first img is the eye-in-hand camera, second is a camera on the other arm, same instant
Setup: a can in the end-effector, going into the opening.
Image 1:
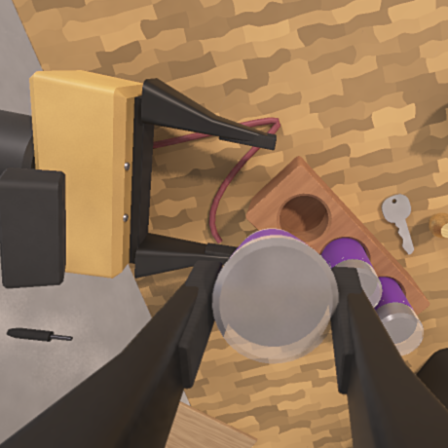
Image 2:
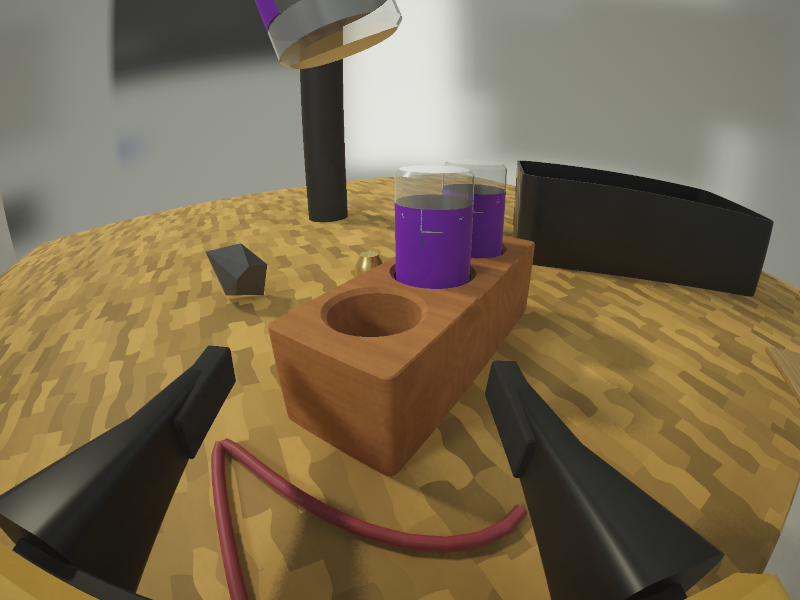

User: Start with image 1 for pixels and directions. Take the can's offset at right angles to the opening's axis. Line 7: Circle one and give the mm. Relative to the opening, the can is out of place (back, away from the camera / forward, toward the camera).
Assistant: Forward, toward the camera, 8.6 mm
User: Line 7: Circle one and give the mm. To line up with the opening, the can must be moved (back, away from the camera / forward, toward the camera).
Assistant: Back, away from the camera, 8.6 mm
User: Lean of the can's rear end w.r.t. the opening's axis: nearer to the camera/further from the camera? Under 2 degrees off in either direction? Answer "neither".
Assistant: Nearer
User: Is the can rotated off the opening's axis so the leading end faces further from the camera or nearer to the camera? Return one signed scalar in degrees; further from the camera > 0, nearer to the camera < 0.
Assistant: 18
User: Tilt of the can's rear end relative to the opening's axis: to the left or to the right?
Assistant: Right
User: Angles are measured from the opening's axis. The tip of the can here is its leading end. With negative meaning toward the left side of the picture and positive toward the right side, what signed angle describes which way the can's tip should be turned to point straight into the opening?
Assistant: +4°
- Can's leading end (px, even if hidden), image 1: x=271, y=264
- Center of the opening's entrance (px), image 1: x=304, y=220
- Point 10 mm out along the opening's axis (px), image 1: x=304, y=225
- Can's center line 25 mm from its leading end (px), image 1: x=272, y=273
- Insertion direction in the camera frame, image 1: [-0.04, -0.31, 0.95]
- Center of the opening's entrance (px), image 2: x=374, y=308
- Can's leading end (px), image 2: x=343, y=46
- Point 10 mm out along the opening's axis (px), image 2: x=372, y=283
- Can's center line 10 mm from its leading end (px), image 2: x=330, y=14
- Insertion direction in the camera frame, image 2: [0.02, 0.89, 0.45]
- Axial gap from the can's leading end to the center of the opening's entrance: 84.9 mm
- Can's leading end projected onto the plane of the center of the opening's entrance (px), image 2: x=358, y=338
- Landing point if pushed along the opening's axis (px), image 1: x=276, y=209
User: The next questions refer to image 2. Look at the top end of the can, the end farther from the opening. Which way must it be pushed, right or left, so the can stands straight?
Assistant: Right
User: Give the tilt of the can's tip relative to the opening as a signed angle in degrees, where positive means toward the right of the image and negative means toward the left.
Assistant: +18°
